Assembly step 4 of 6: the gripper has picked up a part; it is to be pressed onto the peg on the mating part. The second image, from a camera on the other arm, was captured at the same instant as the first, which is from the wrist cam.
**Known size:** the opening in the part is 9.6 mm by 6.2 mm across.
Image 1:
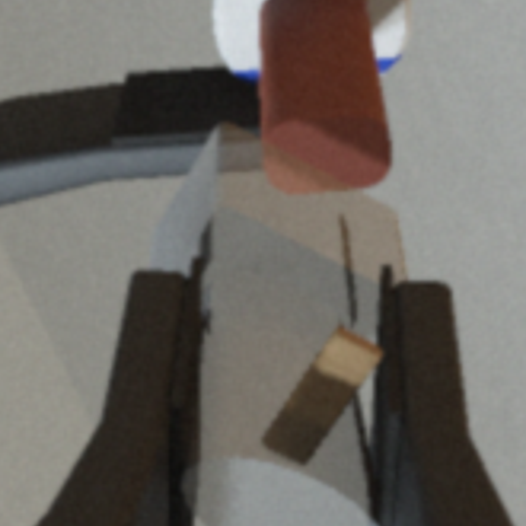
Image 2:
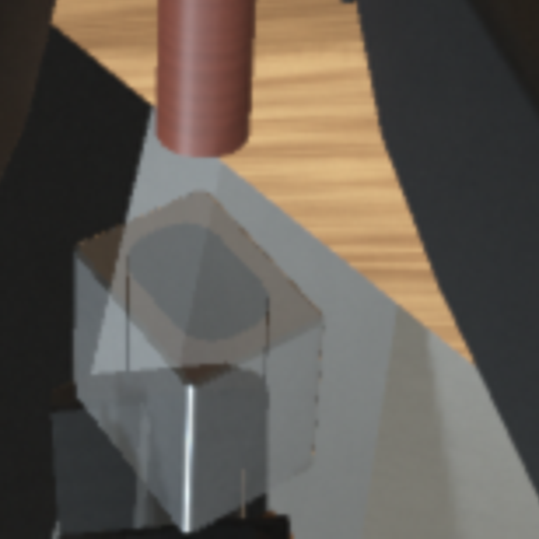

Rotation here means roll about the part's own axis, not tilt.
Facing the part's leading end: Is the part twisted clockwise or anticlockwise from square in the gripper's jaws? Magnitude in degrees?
anticlockwise, 28.2°
